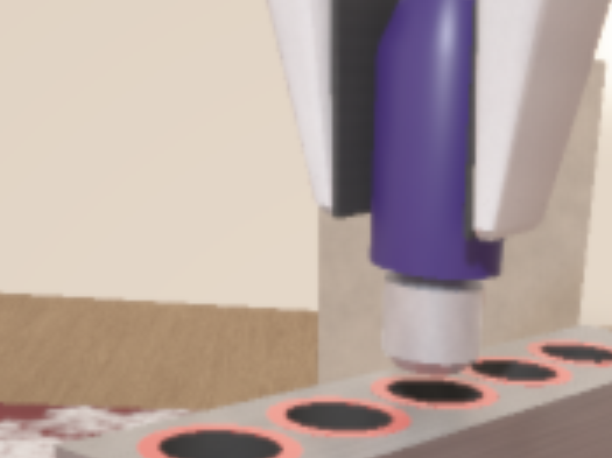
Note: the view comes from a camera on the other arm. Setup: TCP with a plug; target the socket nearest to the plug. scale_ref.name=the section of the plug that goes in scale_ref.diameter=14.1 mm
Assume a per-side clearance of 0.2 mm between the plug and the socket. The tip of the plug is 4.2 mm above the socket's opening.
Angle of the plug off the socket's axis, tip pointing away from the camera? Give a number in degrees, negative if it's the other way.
2
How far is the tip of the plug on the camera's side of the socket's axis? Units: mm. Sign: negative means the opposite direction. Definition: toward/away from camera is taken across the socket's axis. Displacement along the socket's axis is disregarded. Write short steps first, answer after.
Tip at (429, 365), socket at (435, 391)
Gap along the axis ≈ 4.2 mm
Pushed straight in, it lands at (428, 394)
Its miss has a component of 3.7 px towards the camera
Scale that way ≈ 1.7 px/mm
Offset = 3.7 / 1.7 = 2.2 mm
=> 2.2
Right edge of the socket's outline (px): (483, 395)
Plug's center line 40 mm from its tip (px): (449, 56)
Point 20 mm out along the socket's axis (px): (442, 250)
